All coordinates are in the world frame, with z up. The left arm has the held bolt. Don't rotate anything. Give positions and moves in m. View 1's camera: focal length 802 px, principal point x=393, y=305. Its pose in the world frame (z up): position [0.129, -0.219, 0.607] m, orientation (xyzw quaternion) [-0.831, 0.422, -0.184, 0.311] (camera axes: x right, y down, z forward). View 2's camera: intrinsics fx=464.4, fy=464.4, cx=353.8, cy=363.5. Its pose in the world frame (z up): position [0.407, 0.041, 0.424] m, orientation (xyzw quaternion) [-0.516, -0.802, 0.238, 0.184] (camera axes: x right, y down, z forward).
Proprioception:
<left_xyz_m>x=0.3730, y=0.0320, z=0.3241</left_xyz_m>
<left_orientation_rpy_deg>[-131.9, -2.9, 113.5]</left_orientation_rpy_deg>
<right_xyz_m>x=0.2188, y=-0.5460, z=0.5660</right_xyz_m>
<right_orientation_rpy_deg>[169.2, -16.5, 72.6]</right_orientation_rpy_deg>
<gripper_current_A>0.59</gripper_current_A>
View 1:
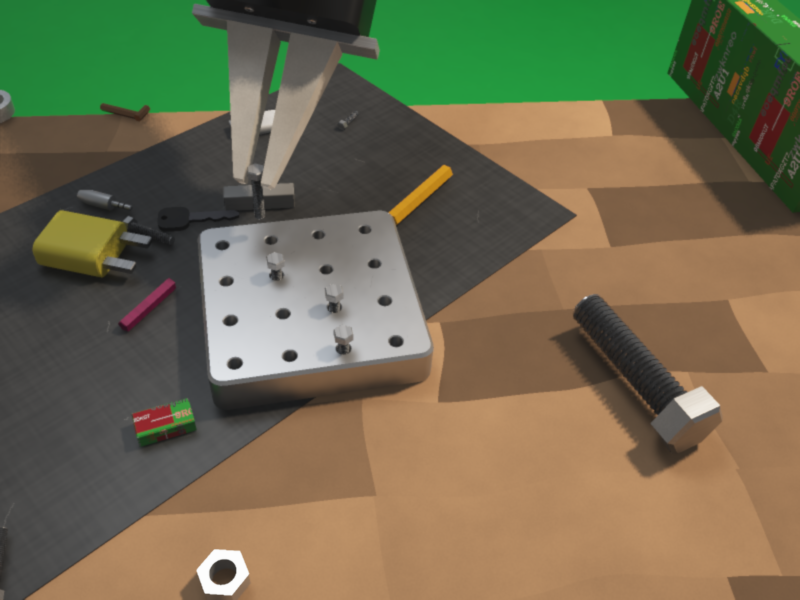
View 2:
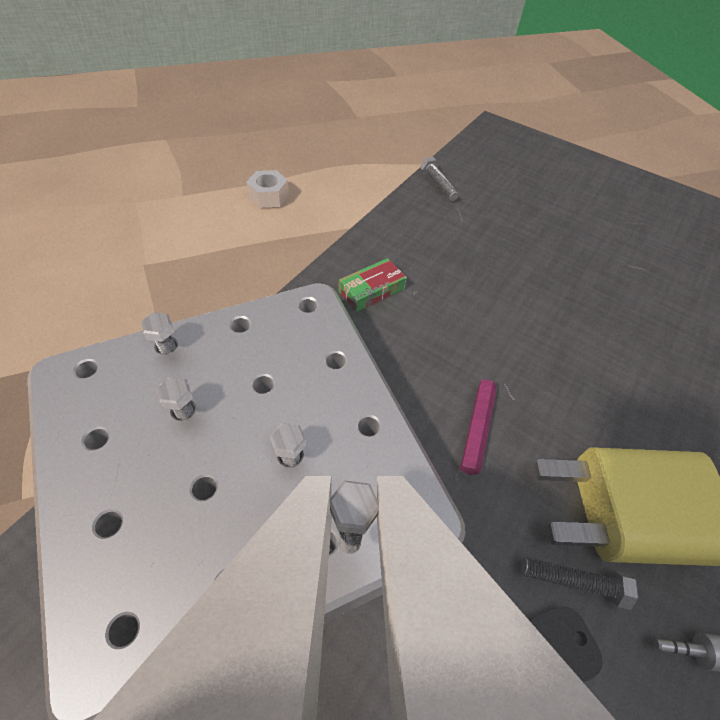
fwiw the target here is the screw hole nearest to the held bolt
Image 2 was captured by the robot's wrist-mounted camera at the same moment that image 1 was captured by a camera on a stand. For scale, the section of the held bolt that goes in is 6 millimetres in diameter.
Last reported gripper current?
0.59 A
